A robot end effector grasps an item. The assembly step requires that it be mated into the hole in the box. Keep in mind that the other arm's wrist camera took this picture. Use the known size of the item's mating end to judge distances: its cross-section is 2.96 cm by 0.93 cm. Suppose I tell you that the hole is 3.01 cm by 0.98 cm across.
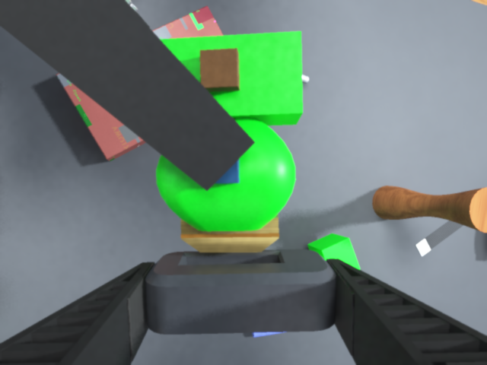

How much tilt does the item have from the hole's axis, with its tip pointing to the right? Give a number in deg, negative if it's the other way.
0.3

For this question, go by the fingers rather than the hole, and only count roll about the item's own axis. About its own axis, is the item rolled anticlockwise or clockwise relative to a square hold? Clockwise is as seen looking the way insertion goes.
clockwise

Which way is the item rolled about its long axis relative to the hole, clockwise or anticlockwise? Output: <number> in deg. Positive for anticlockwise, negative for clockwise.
-5.3

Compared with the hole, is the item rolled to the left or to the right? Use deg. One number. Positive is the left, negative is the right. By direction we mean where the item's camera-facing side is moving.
5.3

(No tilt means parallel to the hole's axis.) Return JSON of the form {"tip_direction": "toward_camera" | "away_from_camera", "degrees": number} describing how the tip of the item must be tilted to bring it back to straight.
{"tip_direction": "away_from_camera", "degrees": 4.5}

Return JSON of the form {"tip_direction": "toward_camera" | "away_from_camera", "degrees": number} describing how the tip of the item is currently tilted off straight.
{"tip_direction": "toward_camera", "degrees": 4.5}

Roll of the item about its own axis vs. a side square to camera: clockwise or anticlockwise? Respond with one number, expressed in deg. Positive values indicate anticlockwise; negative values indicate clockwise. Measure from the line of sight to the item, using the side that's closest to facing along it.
-6.9
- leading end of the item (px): (231, 250)
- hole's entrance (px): (231, 257)
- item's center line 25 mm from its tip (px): (229, 170)
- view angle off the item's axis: 77.1°
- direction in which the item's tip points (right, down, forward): [0.03, 1.00, 0.03]
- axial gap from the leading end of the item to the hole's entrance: 2.4 mm
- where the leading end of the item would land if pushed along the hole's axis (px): (231, 257)
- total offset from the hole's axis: 0.2 mm
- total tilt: 4.5°
